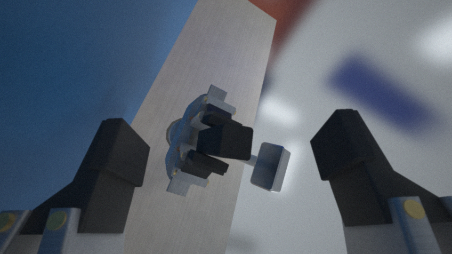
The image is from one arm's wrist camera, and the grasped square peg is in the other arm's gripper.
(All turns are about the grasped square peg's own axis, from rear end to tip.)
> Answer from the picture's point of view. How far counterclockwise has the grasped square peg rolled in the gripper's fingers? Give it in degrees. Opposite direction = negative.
13.0
